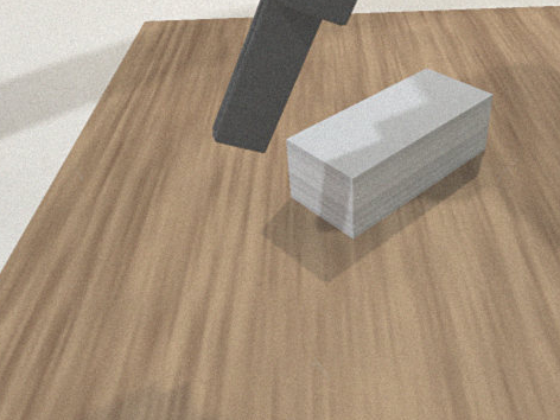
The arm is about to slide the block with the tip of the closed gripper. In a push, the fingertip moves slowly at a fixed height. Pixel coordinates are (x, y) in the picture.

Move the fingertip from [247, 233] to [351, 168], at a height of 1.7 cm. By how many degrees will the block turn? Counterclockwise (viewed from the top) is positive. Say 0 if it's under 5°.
0
